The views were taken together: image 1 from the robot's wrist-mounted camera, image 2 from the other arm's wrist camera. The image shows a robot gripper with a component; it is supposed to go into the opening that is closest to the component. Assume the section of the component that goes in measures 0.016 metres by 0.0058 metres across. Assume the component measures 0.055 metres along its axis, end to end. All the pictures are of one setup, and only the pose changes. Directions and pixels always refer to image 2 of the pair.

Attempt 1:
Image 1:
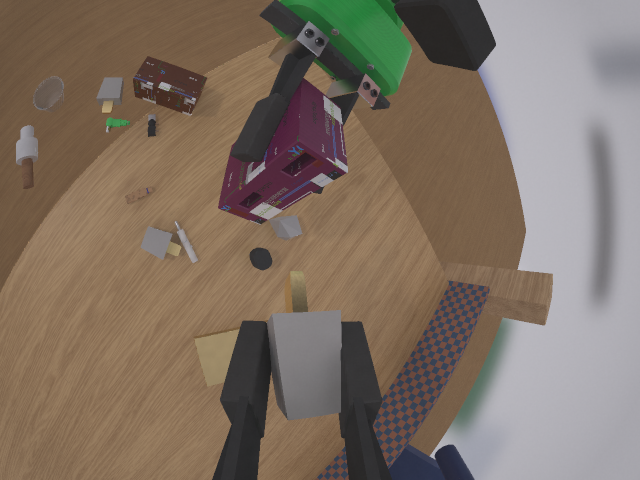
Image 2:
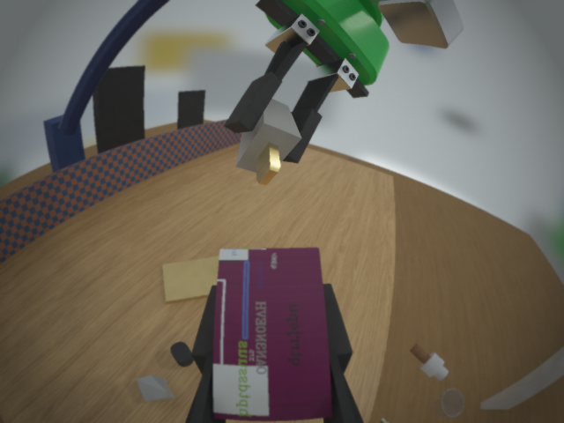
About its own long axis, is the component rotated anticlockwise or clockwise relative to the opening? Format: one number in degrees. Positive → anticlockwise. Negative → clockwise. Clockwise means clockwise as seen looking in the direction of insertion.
+30

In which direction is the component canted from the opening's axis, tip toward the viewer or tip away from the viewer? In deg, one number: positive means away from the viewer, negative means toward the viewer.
+4

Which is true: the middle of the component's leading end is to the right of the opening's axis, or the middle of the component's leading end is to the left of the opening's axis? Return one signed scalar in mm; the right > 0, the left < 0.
-6.1

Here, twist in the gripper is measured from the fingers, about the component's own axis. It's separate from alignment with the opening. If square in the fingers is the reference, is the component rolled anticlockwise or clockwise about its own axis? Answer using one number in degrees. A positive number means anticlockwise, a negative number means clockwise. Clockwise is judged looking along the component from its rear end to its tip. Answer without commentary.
-13

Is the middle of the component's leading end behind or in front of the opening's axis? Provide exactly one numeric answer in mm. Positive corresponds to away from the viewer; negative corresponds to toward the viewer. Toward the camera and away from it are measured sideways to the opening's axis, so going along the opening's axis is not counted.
+9.0
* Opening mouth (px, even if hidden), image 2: (283, 261)
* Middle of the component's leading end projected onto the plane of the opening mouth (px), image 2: (268, 269)

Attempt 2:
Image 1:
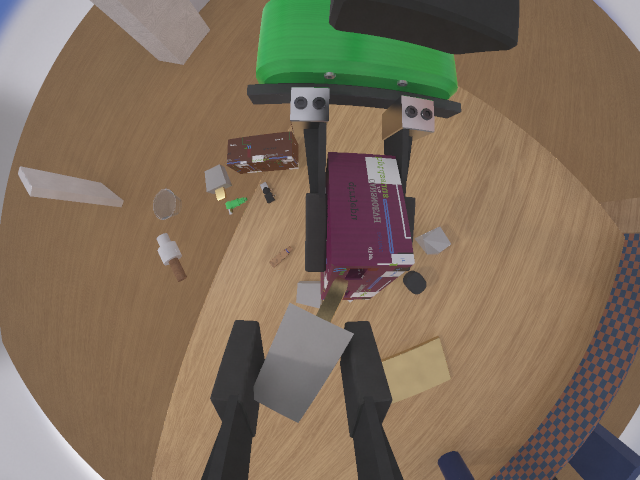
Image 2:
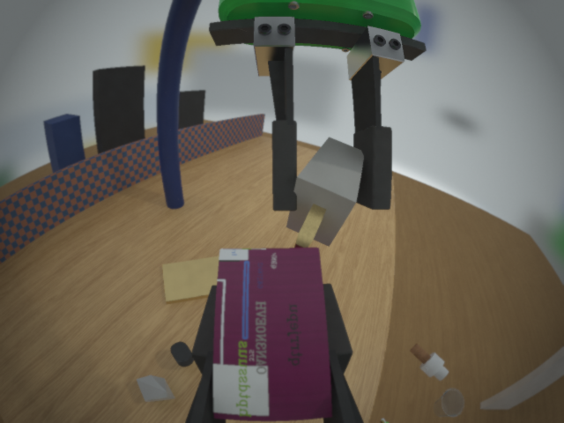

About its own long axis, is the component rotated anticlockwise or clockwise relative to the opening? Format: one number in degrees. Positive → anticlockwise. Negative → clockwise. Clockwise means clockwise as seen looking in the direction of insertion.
+4

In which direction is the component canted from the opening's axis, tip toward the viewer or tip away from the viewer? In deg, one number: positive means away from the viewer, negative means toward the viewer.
-4

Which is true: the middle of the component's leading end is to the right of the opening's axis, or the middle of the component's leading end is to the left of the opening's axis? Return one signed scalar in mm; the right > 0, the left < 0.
+6.0

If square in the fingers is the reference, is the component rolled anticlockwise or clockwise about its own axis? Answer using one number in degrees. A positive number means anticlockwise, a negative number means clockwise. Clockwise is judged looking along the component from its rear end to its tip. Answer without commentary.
+5

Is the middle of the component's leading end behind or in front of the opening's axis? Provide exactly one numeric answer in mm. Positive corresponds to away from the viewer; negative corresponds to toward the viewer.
+0.6
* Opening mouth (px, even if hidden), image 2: (283, 261)
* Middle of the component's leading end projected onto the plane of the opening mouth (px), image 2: (299, 260)

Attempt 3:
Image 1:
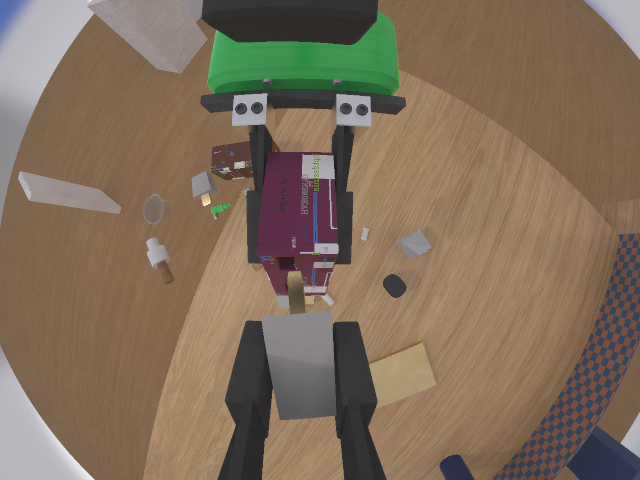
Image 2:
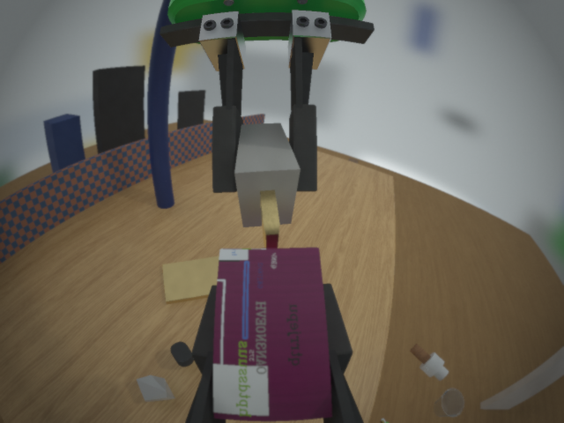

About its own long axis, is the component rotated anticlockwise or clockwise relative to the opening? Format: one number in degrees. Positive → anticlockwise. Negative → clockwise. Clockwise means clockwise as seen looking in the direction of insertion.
+2

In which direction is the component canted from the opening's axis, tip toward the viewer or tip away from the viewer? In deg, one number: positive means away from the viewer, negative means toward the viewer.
-1

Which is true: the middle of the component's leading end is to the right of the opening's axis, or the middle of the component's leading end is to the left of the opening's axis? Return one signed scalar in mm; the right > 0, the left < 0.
-4.0

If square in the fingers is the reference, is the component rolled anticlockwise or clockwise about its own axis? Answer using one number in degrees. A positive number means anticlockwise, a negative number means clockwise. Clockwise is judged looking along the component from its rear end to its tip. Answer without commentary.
+2

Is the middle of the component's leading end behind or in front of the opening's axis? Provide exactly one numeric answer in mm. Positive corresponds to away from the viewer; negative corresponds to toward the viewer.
-3.7
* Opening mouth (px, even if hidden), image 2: (283, 261)
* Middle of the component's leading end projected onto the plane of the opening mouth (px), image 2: (272, 257)

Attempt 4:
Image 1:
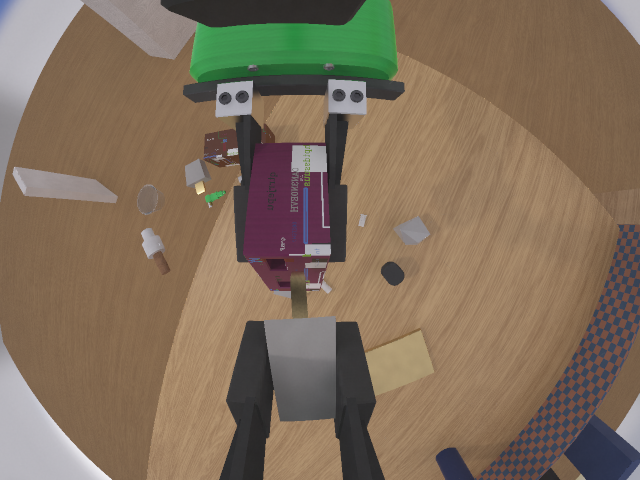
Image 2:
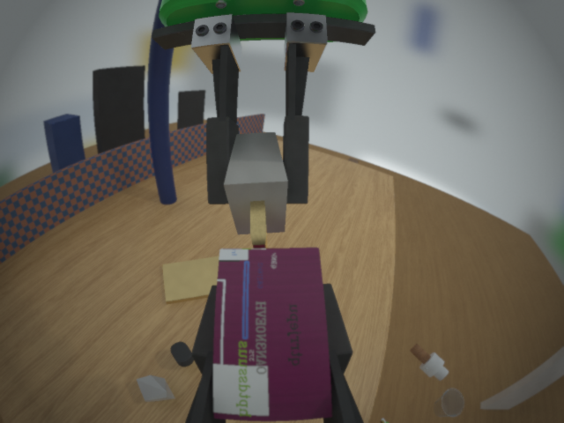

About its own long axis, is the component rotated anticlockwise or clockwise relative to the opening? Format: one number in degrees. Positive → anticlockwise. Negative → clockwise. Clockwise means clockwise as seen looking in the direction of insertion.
0

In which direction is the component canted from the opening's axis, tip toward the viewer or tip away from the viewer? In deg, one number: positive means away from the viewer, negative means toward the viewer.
-1

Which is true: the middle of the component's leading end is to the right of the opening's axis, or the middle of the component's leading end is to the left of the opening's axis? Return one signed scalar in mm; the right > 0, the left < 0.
-8.8

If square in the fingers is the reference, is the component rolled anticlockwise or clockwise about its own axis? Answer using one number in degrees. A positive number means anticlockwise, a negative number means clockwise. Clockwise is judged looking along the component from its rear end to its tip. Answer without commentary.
0

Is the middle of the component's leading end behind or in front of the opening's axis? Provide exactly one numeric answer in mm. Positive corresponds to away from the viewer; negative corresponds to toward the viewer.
+0.3
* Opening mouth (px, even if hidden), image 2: (283, 261)
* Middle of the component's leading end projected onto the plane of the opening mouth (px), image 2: (260, 261)

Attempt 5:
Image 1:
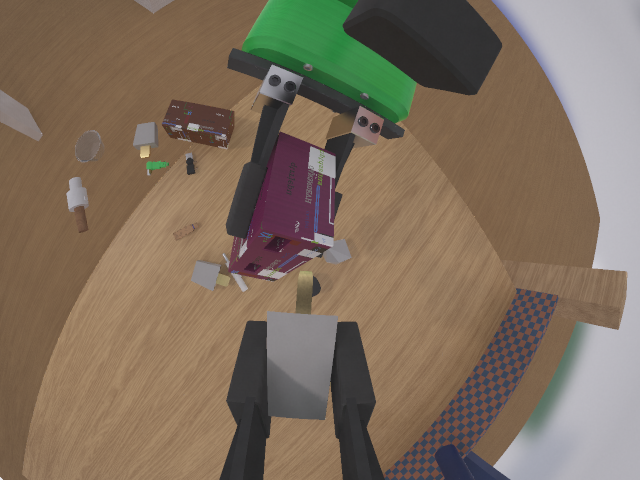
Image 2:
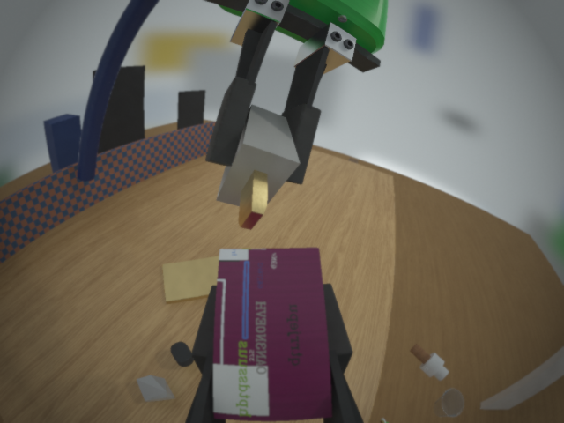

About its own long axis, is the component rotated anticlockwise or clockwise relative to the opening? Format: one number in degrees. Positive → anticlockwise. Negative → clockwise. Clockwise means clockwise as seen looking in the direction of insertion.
+26

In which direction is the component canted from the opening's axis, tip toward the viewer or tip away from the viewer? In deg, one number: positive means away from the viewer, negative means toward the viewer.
0

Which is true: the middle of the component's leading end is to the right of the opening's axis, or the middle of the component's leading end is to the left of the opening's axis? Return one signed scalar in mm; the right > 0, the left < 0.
-12.0

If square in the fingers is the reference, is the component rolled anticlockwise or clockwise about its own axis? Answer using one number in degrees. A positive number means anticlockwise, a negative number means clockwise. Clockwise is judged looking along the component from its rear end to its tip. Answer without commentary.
0

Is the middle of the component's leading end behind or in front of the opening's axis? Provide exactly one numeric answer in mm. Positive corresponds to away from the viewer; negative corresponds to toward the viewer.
-7.1
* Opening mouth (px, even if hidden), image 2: (283, 261)
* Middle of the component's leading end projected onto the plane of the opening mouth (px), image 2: (250, 253)
